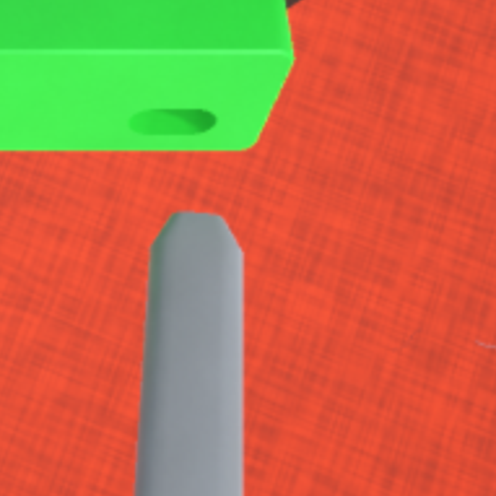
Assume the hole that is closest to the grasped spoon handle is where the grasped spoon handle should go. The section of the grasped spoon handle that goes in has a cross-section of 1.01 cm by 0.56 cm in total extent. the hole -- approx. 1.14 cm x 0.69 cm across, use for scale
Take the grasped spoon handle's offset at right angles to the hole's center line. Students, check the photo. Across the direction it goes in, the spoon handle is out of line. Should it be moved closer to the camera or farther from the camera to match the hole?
Farther
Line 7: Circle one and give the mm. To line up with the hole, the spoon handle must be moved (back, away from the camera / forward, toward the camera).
Back, away from the camera, 7.8 mm
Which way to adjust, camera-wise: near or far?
Far.
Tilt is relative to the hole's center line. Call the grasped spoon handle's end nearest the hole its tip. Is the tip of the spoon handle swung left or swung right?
It's swung right.
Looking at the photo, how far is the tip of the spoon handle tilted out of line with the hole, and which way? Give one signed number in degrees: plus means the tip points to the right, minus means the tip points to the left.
6°
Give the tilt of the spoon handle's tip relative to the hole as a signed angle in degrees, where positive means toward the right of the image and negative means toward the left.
+6°
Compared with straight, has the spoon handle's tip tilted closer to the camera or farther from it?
Farther from the camera.
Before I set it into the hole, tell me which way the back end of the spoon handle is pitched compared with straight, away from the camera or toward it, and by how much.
Toward the camera by 6°
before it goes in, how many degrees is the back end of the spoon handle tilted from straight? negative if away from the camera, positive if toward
+6°
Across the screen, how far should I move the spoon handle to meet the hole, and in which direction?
1.9 mm to the left
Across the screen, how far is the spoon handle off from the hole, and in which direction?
1.9 mm to the right
